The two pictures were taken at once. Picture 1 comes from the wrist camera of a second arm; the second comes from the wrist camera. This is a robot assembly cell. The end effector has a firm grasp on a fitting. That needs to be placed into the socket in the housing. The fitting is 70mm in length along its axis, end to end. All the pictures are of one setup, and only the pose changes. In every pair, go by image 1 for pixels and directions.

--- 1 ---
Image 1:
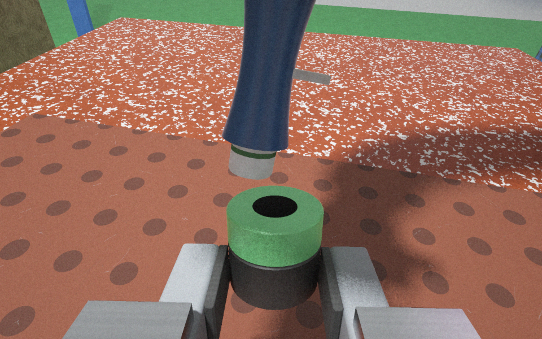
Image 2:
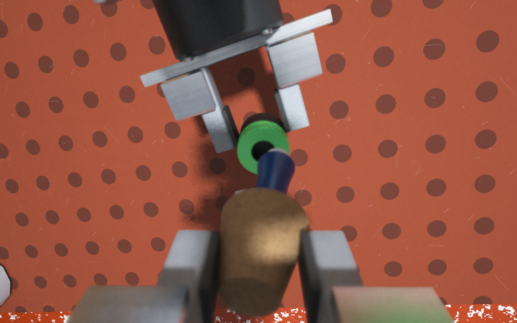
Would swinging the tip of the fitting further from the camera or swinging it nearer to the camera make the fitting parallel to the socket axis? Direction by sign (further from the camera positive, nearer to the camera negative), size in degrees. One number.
1
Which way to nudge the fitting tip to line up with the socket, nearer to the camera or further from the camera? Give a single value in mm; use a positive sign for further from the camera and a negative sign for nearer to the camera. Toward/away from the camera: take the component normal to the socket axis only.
-1.2

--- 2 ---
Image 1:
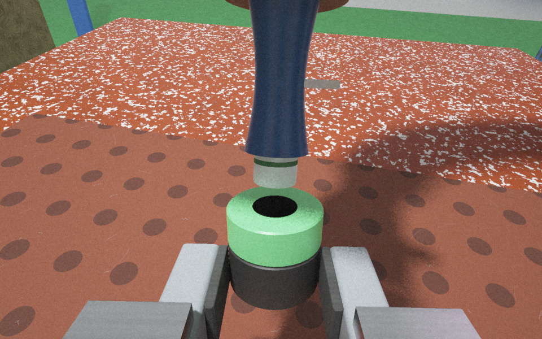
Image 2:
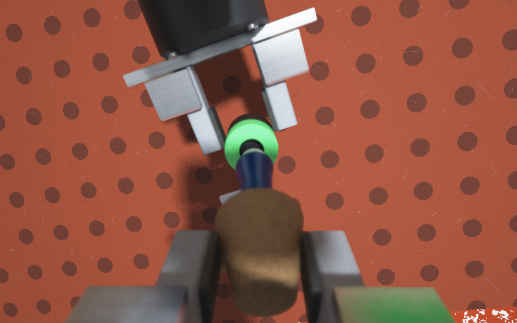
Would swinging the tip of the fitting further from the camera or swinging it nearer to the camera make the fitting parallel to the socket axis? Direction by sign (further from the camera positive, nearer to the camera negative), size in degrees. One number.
8
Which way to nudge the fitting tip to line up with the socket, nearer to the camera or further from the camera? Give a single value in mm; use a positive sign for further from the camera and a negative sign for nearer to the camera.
-1.9

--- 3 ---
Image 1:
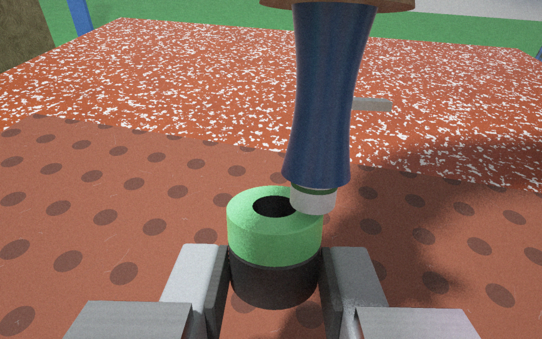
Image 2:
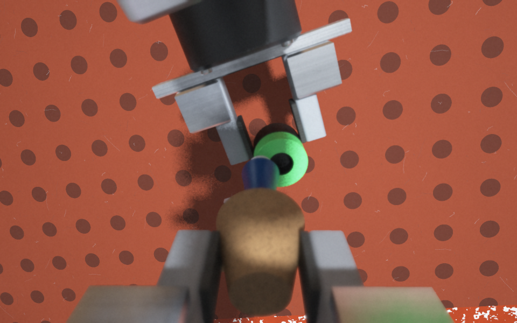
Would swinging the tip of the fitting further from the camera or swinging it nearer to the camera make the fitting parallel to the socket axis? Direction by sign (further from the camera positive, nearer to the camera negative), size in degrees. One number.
-1
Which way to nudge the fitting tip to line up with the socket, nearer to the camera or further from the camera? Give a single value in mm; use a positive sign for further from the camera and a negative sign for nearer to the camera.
3.0
